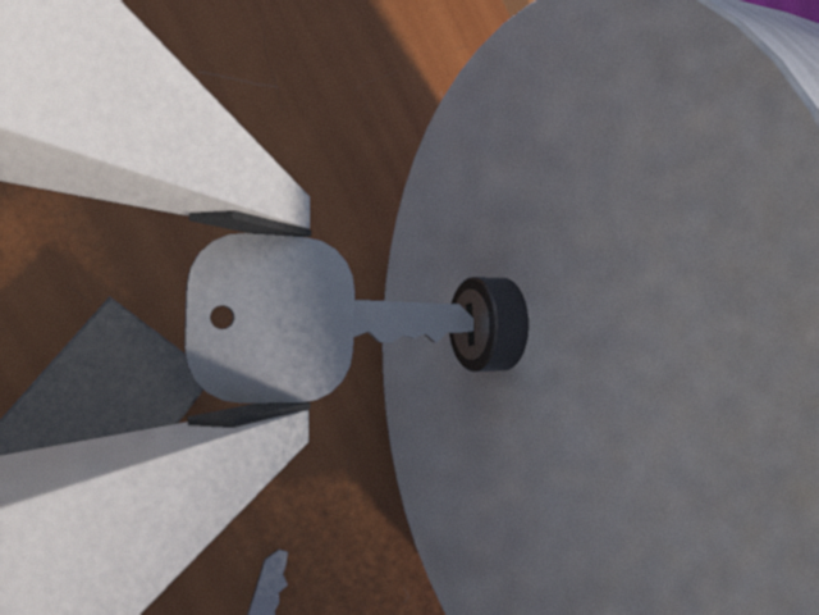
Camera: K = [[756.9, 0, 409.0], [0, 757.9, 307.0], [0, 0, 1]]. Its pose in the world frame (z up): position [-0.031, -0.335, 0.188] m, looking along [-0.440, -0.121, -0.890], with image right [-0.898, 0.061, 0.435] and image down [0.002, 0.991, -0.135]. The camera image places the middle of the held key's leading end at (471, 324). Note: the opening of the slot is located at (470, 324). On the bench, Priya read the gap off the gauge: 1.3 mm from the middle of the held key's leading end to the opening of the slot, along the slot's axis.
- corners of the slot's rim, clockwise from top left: (465, 304), (472, 302), (475, 345), (468, 346)
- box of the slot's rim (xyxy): [465, 302, 475, 346]
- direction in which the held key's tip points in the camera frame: [0.93, 0.03, 0.36]
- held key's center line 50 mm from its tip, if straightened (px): (196, 327)

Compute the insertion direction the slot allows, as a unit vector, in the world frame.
[-1.00, 0.00, 0.00]

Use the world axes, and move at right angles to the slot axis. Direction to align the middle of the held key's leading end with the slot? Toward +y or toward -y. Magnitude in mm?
-y, 0.3 mm

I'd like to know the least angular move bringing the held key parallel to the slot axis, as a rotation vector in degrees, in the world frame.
[0, -5, 3]

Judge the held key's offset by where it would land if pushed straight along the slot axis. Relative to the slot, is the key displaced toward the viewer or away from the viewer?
Toward the viewer

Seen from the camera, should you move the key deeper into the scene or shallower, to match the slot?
Deeper

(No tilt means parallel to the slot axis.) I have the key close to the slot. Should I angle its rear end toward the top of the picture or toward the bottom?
Bottom

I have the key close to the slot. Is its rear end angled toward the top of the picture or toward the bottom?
Top

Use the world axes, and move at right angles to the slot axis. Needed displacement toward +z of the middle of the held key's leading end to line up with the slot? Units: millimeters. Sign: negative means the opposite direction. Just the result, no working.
-2.4

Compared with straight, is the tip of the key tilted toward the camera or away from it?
The tip is tilted 4.9° toward the camera.

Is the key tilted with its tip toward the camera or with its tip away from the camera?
It's tilted 4.9° with its tip toward the camera.

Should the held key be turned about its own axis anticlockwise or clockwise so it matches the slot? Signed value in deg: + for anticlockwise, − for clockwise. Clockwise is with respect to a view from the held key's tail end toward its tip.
7.1

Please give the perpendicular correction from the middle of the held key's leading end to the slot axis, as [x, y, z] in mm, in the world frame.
[0.0, -0.3, -2.4]
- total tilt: 5.3°
